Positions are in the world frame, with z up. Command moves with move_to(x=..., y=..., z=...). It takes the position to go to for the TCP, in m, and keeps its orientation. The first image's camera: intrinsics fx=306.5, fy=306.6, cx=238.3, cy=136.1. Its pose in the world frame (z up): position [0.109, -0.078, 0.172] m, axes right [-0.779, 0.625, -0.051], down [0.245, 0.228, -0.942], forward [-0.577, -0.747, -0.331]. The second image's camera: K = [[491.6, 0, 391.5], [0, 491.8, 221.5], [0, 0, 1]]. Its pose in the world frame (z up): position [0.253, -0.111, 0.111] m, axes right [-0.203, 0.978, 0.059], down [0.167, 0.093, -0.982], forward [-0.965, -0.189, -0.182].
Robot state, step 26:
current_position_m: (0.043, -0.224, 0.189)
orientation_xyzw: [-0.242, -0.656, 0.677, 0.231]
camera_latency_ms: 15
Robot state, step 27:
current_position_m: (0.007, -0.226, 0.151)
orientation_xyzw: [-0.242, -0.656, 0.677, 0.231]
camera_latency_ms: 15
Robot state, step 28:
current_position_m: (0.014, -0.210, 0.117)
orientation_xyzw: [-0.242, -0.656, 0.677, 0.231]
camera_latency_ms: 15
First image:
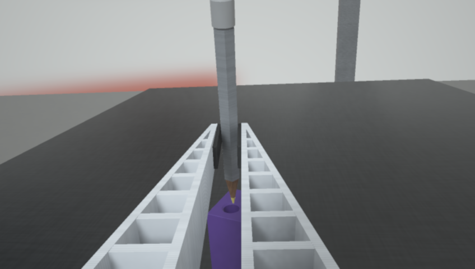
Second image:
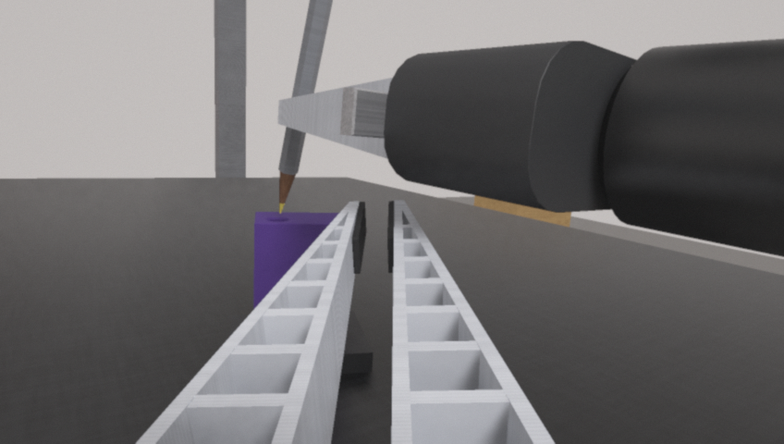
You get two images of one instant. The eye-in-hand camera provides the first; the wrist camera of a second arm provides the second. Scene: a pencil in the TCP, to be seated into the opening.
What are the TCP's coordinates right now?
(0.014, -0.210, 0.117)
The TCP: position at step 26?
(0.043, -0.224, 0.189)
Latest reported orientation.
[-0.242, -0.656, 0.677, 0.231]
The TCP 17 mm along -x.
move_to(x=-0.003, y=-0.210, z=0.117)
